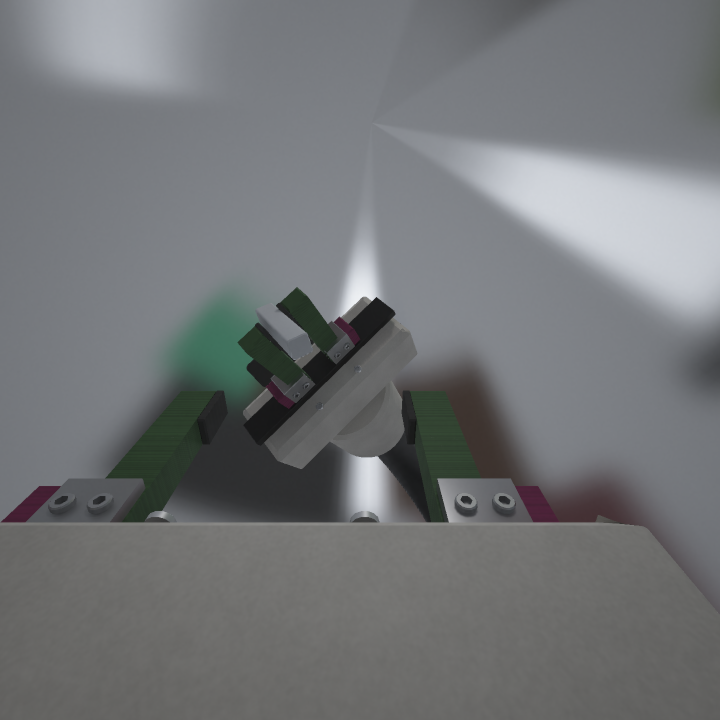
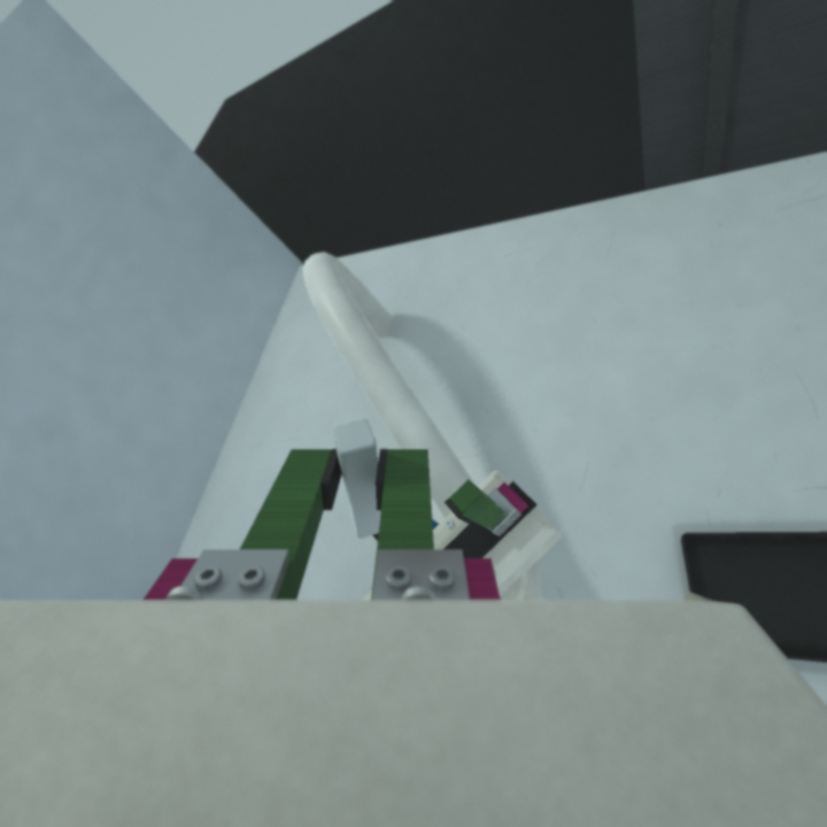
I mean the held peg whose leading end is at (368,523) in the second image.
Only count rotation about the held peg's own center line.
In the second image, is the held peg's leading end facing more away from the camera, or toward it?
Away
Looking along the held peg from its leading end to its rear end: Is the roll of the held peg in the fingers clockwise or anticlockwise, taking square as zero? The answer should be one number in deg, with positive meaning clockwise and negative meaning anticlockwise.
21.1
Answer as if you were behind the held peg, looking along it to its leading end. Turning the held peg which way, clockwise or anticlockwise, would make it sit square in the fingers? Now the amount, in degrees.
Clockwise, 21.1°
